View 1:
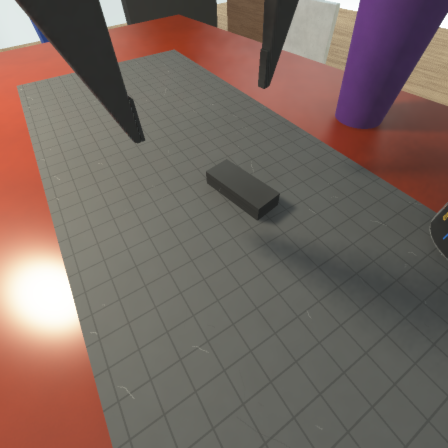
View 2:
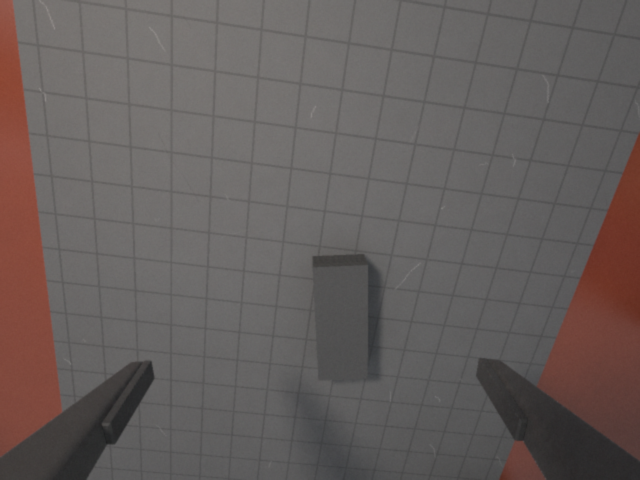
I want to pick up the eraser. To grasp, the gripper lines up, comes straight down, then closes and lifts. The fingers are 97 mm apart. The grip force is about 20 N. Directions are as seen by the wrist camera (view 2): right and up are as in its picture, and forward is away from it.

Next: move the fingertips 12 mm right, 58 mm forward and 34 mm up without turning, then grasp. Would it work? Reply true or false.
false

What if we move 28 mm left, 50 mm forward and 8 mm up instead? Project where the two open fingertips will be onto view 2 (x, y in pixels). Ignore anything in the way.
[142, 311] and [365, 310]

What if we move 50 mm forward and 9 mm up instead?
[205, 308] and [427, 306]
